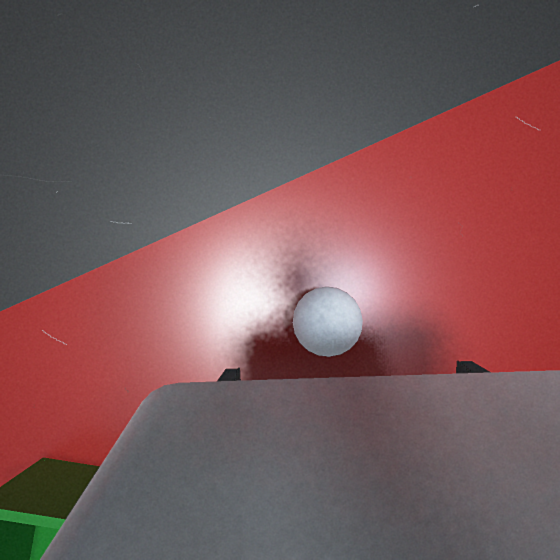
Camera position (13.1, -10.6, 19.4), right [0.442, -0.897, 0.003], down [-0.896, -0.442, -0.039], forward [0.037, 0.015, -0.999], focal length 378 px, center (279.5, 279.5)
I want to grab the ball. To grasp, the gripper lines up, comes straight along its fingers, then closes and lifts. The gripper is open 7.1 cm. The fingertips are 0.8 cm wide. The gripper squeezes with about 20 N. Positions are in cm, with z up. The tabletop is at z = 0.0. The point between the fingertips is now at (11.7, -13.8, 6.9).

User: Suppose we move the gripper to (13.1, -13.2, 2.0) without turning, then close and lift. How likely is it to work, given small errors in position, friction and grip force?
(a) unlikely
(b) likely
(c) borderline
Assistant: c

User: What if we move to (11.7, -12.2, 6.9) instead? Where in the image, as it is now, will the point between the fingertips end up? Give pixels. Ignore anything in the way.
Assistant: (305, 353)

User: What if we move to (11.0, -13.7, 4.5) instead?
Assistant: (326, 379)

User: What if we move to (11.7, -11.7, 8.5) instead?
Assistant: (294, 355)

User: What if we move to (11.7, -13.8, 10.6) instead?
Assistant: (378, 410)

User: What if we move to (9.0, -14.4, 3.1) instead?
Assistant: (316, 419)

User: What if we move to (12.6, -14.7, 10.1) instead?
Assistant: (421, 389)

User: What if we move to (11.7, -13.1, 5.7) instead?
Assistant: (325, 359)
